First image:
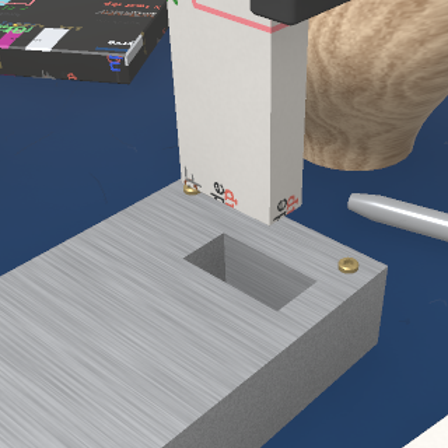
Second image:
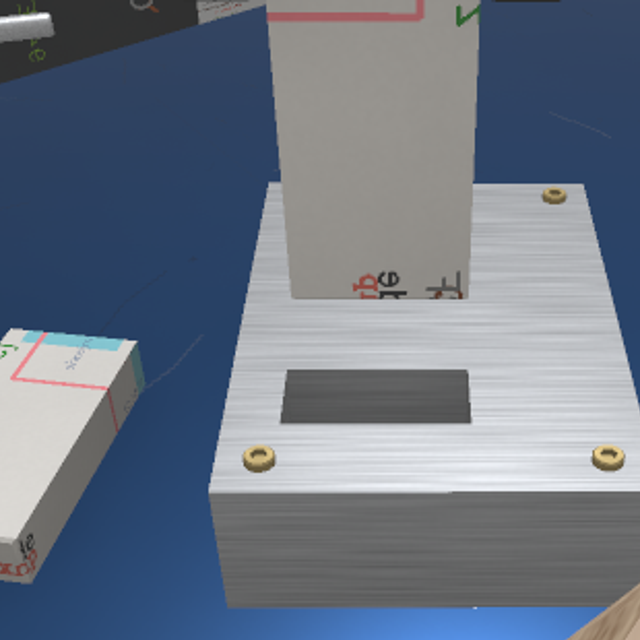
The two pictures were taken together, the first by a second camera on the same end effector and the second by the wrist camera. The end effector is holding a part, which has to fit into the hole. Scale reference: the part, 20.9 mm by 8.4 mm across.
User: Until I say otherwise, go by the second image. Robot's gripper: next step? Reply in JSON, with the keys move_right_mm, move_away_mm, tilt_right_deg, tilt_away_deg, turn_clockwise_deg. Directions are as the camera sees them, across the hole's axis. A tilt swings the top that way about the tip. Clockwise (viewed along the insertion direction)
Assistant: {"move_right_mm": -0.8, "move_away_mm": -1.0, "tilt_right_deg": 0, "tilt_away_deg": 0, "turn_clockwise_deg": 0}
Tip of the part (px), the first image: [240, 196]
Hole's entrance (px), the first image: [248, 269]
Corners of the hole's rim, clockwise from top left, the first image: [182, 258], [223, 232], [317, 281], [277, 311]
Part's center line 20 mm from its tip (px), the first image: [237, 87]
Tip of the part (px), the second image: [380, 282]
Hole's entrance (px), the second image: [376, 396]
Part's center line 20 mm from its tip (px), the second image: [377, 123]
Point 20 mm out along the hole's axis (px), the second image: [373, 261]
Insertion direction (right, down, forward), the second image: [-0.01, 0.74, 0.67]
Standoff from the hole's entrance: 16.5 mm
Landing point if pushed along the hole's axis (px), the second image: [383, 391]
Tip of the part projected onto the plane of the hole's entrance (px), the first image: [242, 270]

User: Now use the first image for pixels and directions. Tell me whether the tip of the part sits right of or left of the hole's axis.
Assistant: Left

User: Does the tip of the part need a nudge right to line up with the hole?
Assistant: Yes
